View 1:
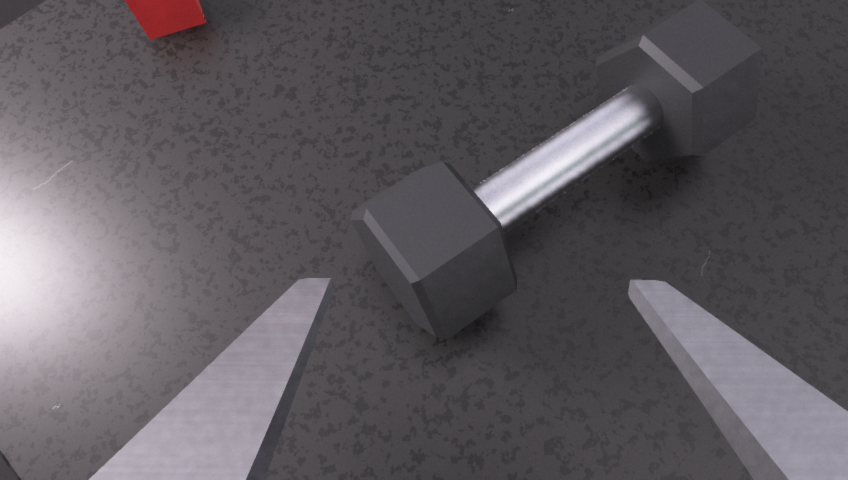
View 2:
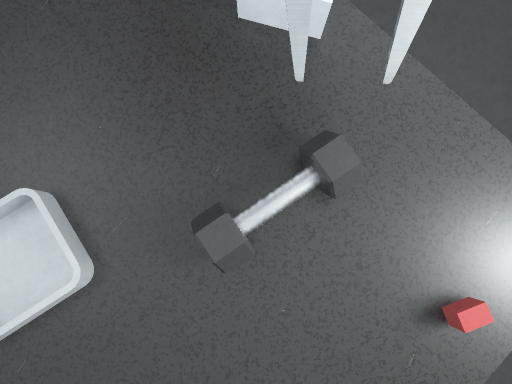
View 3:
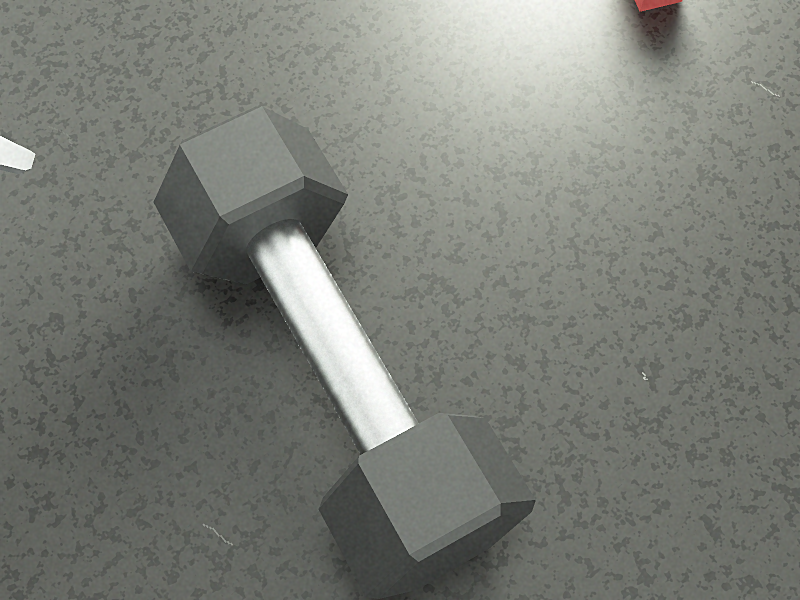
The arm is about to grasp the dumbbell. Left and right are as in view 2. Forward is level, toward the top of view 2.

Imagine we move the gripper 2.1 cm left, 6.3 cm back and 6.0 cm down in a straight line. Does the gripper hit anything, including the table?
No
